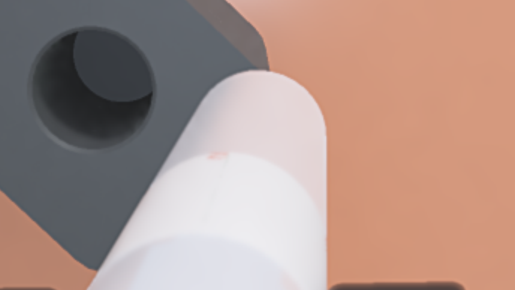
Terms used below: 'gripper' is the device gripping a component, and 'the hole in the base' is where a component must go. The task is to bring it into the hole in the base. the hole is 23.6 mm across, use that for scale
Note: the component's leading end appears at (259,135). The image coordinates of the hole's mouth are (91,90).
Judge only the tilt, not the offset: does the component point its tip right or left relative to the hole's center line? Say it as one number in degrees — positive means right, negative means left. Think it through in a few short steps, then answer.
Tip at (259,135)
50 mm back along its center line: (237,214)
If it were straight, that would be at (265,211)
The difference has a component of 28.2 px left
At about 7.89 px/mm, that's 28.2 / 7.89 = 3.6 mm
Its back end leans asin(3.6 / 50) = 4° that way, so its tip points right
Final answer: +4

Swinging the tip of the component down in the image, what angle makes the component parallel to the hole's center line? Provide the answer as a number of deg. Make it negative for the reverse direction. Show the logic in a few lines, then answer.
Tip at (259,135)
50 mm back along its center line: (237,214)
If it were straight, that would be at (265,211)
The difference has a component of 4.3 px down in the image
At about 7.65 px/mm, that's 4.3 / 7.65 = 0.6 mm
Its back end leans asin(0.6 / 50) = 1° that way, so its tip points up in the image
Final answer: +1

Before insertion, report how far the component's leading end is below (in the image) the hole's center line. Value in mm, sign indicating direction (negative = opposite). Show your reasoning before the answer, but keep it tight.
Tip at (259,135), hole at (91,90)
Gap along the axis ≈ 27.5 mm
Pushed straight in, it lands at (256,107)
Its miss has a component of 15.9 px down in the image
Scale that way ≈ 5.11 px/mm
Offset = 15.9 / 5.11 = 3.1 mm
Final answer: +3.1
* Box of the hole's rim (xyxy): [31, 30, 151, 149]
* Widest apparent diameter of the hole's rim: 122 px
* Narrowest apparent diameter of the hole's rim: 118 px
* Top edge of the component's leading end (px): (259,76)
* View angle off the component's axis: 12°
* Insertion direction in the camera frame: [0.05, -0.15, 0.99]
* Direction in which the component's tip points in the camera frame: [0.12, -0.16, 0.98]
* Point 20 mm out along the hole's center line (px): (77,108)
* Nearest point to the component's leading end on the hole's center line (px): (71,115)
